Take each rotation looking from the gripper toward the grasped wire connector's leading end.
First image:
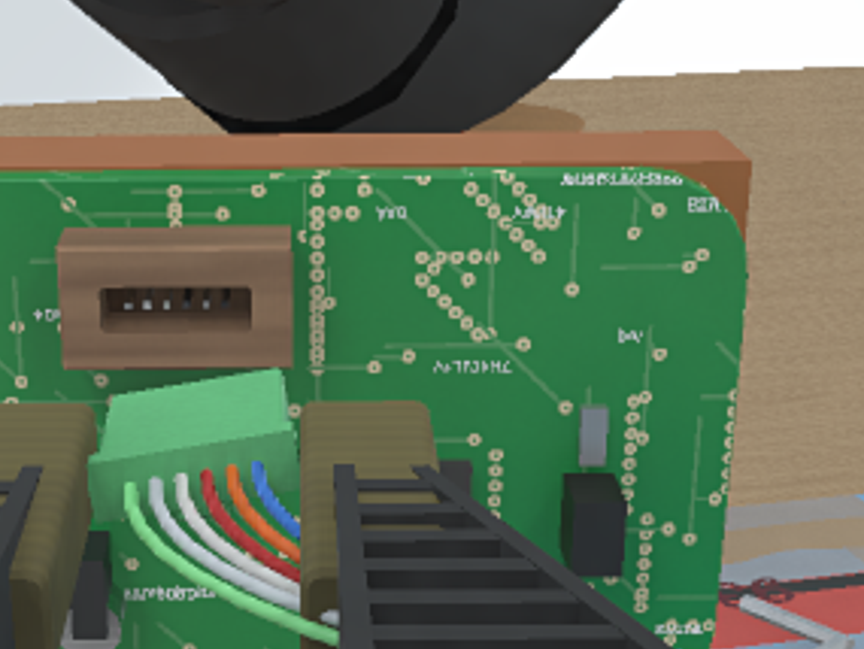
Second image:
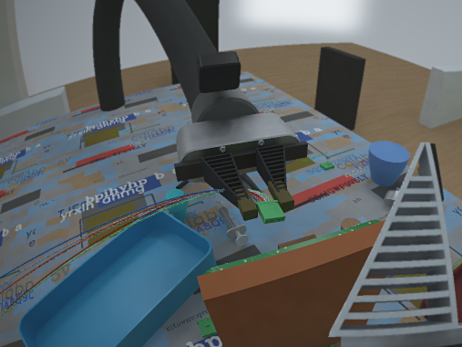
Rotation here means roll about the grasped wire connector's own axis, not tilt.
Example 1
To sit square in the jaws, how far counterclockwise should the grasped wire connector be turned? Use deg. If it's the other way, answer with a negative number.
-9
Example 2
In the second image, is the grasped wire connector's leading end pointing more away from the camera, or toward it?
toward
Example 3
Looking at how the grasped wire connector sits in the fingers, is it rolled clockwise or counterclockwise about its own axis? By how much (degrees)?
9° counterclockwise
